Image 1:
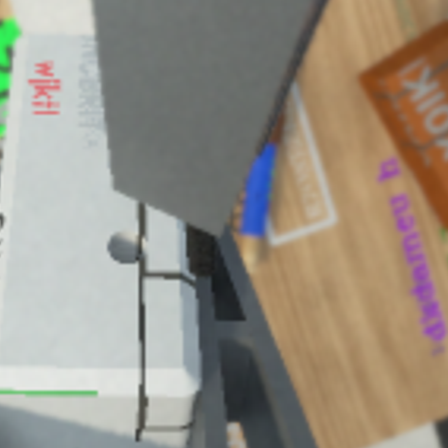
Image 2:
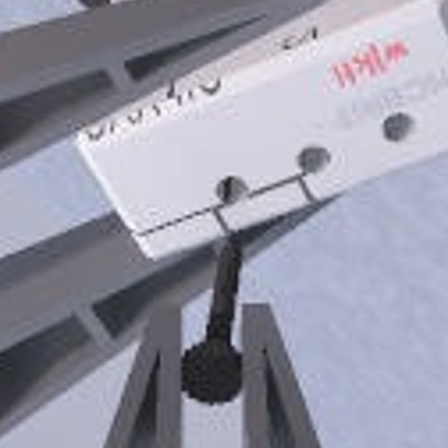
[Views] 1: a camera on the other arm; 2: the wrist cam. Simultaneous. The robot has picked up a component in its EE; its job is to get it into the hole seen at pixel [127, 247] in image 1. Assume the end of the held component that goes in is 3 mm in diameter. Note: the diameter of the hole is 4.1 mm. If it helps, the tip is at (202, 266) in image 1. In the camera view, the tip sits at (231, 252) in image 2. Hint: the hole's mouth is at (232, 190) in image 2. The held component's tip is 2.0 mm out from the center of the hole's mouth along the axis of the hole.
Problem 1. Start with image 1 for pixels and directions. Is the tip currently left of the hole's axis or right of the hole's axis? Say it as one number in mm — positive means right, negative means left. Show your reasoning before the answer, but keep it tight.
Tip at (202, 266), hole at (127, 247)
Gap along the axis ≈ 2.0 mm
Pushed straight in, it lands at (200, 277)
Its miss has a component of 75.8 px right
Scale that way ≈ 9.83 px/mm
Offset = 75.8 / 9.83 = 7.7 mm
Final answer: 7.7

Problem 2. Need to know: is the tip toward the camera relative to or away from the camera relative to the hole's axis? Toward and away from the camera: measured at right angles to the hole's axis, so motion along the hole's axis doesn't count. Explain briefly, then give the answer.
Image 1: tip at (202, 266), hole at (127, 247)
Image 2: tip at (231, 252), hole at (232, 190)
Let g be the gap along the axis, d the offset away from image 1's camera, and s the offset to the right in image 1
s ≈ 7.7 mm
In image 1 it looks -1.4 mm out along the axis: 0.57 g + 0.82 d - 0.05 s = -1.4
In image 2 it looks 7.8 mm out along the axis: 0.57 g - 0.28 d + 0.77 s = 7.8
Solving: g = 2.0 mm, d = -2.6 mm
Final answer: Toward

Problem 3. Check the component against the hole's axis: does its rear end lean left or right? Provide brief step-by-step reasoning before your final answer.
Tip at (202, 266)
10 mm back along its center line: (199, 206)
If it were straight, that would be at (211, 204)
The difference has a component of 11.2 px left
At about 10.8 px/mm, that's 11.2 / 10.8 = 1.0 mm
Its rear end leans asin(1.0 / 10) = 6° that way, so its tip points right
Final answer: Left
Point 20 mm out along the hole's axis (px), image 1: (135, 116)
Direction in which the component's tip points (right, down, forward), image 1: [0.06, 0.72, 0.69]
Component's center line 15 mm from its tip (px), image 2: (220, 322)
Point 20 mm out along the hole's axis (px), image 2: (228, 293)
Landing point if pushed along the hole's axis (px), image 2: (232, 243)

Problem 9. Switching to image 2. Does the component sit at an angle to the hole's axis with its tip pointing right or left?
Right
